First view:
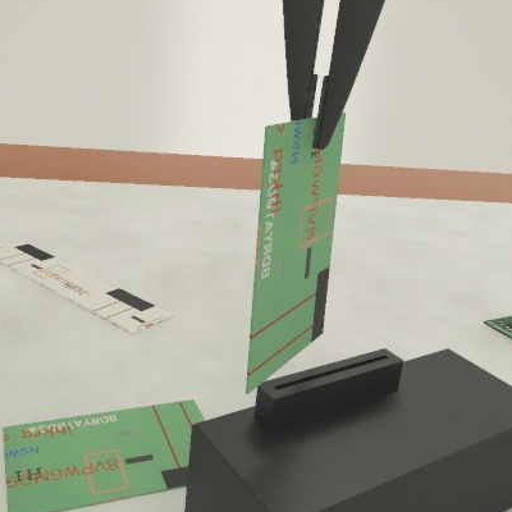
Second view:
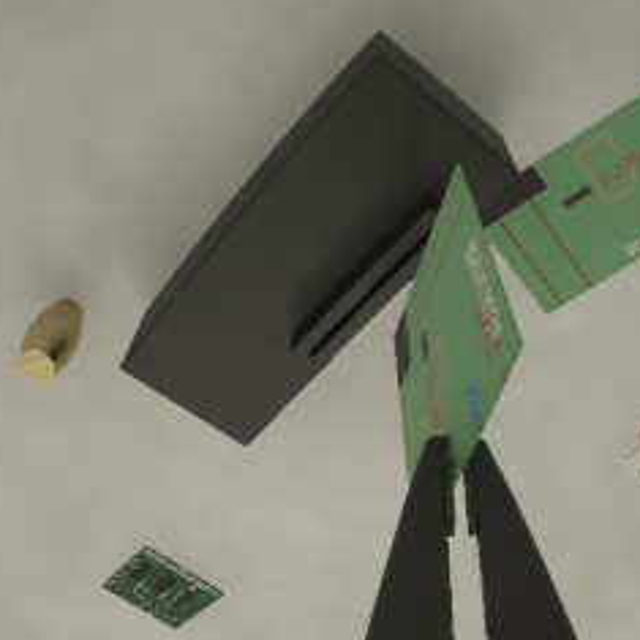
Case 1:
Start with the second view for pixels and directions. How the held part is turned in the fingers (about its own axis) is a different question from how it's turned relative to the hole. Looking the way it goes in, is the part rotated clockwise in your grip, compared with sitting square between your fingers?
Yes
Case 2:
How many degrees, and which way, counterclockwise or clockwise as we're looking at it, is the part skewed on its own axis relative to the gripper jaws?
17.6 degrees clockwise
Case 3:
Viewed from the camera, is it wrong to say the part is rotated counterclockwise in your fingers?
Yes
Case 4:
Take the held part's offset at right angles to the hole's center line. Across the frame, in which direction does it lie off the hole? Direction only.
right
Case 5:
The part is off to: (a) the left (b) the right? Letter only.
b
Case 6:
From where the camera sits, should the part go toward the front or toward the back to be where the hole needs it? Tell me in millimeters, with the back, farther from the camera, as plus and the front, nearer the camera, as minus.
+17.4 mm
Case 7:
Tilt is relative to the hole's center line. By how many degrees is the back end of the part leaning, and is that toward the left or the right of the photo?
1.9°, toward the right.
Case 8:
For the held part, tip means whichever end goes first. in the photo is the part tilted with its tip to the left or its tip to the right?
left
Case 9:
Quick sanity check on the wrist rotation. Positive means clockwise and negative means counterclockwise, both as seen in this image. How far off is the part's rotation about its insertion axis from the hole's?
-24.4°
